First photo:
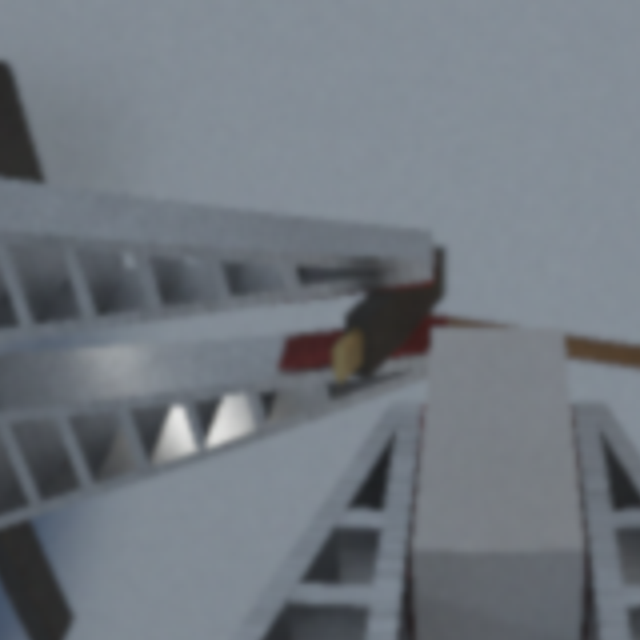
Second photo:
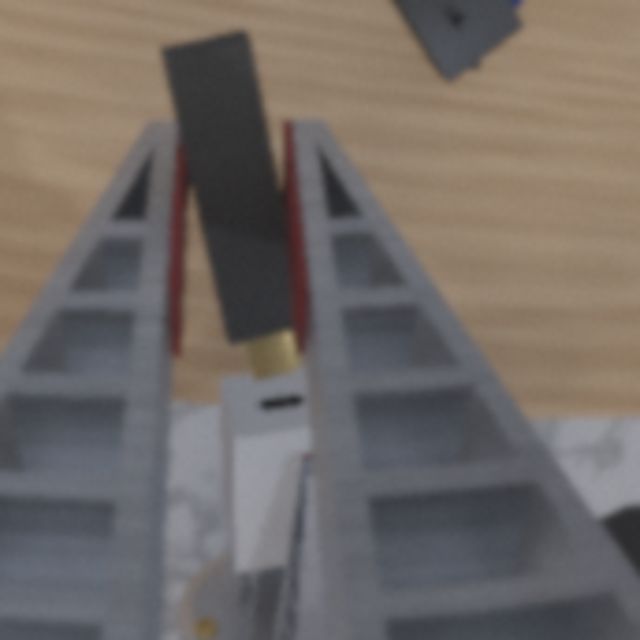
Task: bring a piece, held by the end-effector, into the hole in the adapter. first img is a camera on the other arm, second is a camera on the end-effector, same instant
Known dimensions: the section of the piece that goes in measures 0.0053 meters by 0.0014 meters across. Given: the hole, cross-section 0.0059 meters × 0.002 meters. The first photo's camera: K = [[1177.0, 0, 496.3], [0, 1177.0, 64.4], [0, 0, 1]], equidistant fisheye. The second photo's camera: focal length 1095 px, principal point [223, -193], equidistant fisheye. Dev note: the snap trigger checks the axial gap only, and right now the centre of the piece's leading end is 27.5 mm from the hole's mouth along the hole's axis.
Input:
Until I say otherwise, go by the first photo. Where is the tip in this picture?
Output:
[339, 363]

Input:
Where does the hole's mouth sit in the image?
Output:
[493, 463]

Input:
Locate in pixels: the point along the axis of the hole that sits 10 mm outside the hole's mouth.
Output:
[493, 410]

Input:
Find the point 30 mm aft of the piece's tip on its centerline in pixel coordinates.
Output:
[416, 288]

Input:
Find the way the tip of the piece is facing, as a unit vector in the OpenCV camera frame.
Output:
[-0.26, 0.15, -0.95]

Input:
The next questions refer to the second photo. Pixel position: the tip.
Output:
[276, 373]

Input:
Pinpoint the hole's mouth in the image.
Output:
[281, 402]

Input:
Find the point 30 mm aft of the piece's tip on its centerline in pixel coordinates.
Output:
[221, 121]

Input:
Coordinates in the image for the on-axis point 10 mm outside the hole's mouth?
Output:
[282, 353]

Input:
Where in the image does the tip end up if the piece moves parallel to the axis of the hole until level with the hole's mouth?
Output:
[273, 517]

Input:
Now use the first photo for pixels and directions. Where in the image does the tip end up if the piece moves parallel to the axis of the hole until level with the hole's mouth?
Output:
[309, 496]

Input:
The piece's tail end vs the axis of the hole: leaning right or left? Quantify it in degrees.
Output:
Right, 16 degrees

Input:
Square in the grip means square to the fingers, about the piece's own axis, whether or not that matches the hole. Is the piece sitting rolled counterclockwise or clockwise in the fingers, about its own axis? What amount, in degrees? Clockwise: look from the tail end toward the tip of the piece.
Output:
Counterclockwise, 9 degrees

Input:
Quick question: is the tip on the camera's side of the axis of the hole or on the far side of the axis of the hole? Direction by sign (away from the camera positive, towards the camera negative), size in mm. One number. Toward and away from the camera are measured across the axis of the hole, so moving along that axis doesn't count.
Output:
7.5

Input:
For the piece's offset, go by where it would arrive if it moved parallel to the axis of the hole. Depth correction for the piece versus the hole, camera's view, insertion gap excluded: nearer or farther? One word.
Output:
nearer

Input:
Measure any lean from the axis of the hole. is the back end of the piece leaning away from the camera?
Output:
yes

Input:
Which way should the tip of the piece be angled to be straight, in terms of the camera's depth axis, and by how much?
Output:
Away from the camera, 6°
